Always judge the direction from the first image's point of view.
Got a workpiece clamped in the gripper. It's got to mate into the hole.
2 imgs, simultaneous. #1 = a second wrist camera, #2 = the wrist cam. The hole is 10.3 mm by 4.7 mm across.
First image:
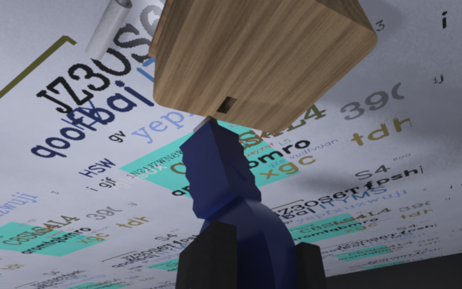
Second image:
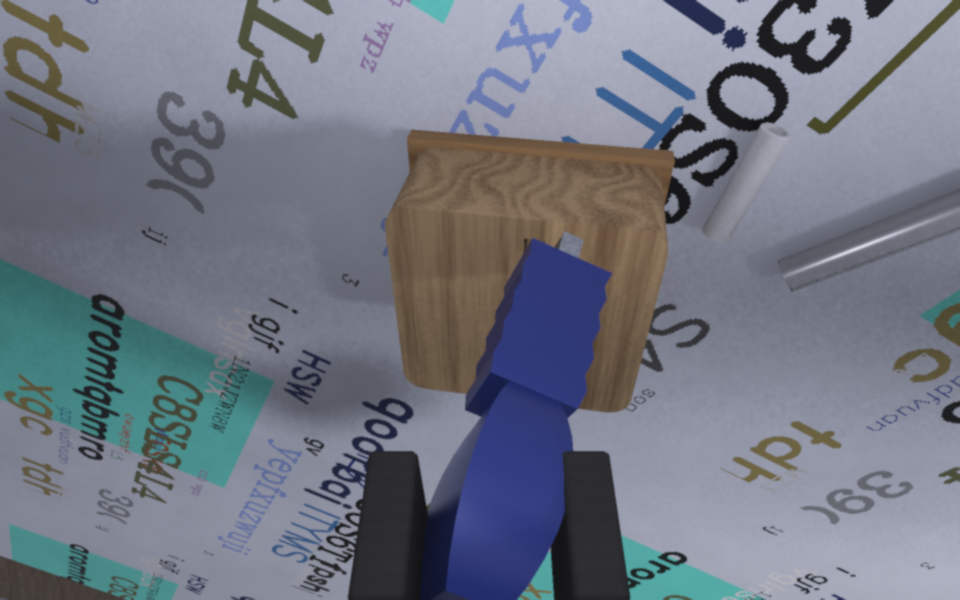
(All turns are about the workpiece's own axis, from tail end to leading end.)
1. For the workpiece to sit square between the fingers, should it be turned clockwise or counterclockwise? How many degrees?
Counterclockwise, 17.8°
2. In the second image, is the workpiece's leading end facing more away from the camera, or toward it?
Away
